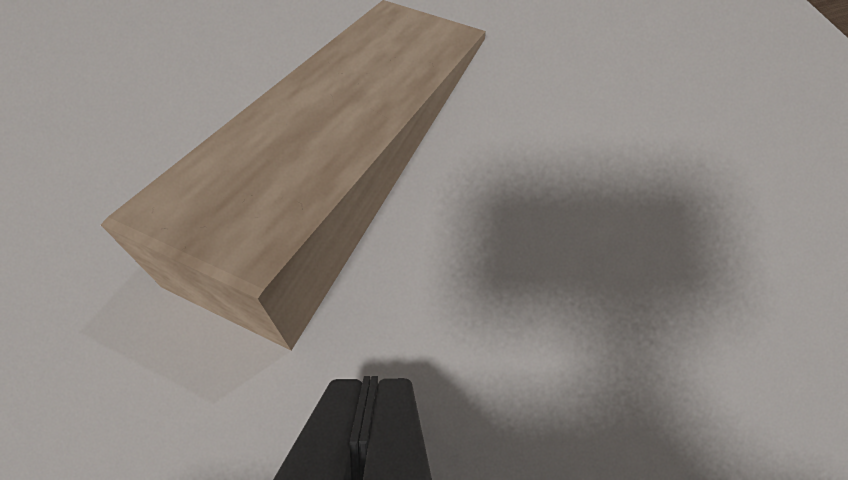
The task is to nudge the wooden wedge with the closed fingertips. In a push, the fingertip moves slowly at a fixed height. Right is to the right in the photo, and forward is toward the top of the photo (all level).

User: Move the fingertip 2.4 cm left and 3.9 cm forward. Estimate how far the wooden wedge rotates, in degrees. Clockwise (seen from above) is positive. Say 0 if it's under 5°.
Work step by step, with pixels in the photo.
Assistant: The push goes from (372, 410) to (274, 235).
In the photo, it goes mostly up.
The center of mass is at (311, 162).
The push's line passes left of the center of mass.
Pushing up, left of the center of mass, turns it clockwise.
Answer: 20
